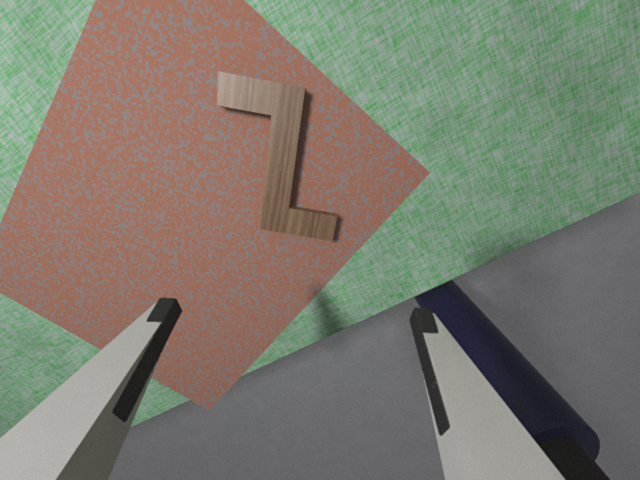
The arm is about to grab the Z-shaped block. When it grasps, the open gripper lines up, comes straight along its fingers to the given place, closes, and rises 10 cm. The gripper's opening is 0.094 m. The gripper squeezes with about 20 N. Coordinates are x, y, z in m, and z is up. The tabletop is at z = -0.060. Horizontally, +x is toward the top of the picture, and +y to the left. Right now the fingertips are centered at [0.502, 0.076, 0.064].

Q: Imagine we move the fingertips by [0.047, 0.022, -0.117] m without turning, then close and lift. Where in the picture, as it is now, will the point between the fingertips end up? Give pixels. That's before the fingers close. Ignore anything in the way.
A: [280, 167]

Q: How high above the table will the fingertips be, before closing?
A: 0.007 m

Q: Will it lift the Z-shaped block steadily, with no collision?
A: Yes

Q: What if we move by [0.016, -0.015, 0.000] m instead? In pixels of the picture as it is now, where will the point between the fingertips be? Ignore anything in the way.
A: [333, 273]

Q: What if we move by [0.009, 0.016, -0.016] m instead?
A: [263, 271]

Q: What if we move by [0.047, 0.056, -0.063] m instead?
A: [207, 174]

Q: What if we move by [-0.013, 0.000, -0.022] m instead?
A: [300, 305]
